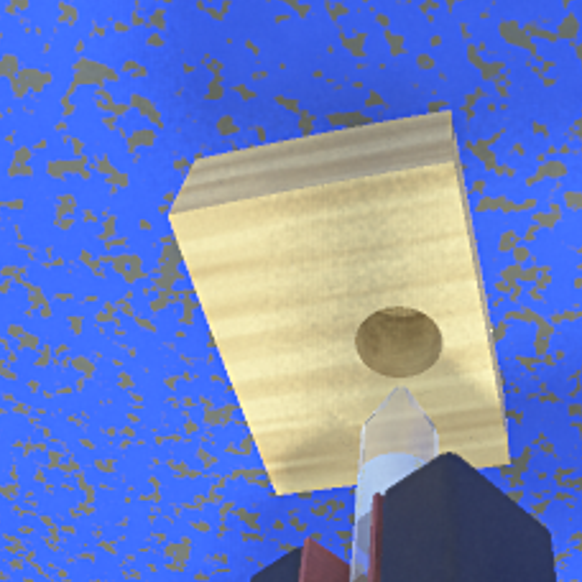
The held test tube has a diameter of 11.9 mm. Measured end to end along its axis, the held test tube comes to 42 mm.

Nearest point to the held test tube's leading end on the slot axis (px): (397, 375)
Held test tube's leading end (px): (400, 393)
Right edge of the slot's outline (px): (442, 344)
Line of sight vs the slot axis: 36°
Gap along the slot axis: 8.9 mm
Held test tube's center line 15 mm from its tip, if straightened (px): (398, 454)
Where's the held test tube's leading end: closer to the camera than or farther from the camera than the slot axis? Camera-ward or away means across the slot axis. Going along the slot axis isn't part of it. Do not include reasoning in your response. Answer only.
Farther
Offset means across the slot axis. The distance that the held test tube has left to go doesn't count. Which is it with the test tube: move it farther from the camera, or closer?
Move it closer to the camera, 3.7 mm.
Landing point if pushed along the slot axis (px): (401, 360)
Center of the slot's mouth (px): (398, 343)
